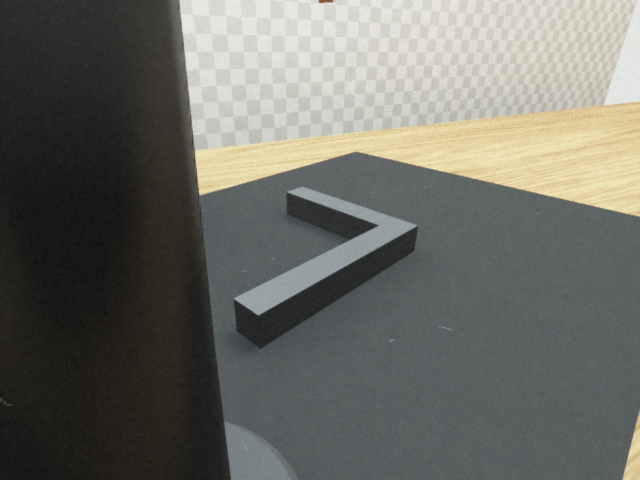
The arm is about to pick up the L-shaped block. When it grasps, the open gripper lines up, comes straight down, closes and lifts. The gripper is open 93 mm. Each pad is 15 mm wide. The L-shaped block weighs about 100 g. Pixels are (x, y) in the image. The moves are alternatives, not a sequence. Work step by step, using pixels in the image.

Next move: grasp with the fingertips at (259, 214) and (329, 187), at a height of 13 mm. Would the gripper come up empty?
Way in: clear.
The fingers overlap it by 9 mm from their tips.
Width at the pads: 20 mm
Once gripped, the pads press on it head-on.
Weight: about 100 g
Center of mass: (338, 244), 92 mm horizontally from the middle of where it's gripped
The pads can hold that.
Answer: No

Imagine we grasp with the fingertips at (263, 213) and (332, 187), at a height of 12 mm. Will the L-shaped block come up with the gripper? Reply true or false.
Way in: clear.
The fingers overlap it by 10 mm from their tips.
Width at the pads: 20 mm
Once gripped, the pads press on it head-on.
Weight: about 100 g
Center of mass: (338, 244), 92 mm horizontally from the middle of where it's gripped
The pads can hold that.
Answer: true

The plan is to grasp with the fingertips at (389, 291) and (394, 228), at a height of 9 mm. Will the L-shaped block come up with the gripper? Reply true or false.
Way in: clear.
The fingers overlap it by 13 mm from their tips.
They meet a corner or a slope.
That's too steep for friction to hold.
Answer: false

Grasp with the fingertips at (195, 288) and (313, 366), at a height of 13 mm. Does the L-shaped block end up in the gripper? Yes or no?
Way in: clear.
The fingers overlap it by 8 mm from their tips.
Width at the pads: 20 mm
Once gripped, the pads press on it head-on.
Weight: about 100 g
Center of mass: (338, 244), 104 mm horizontally from the middle of where it's gripped
The pads can hold that.
Answer: Yes

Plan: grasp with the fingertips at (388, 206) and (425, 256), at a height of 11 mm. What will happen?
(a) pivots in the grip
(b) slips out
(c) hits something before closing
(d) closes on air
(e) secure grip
Way in: clear.
The fingers overlap it by 11 mm from their tips.
They meet a corner or a slope.
That's too steep for friction to hold.
Answer: b
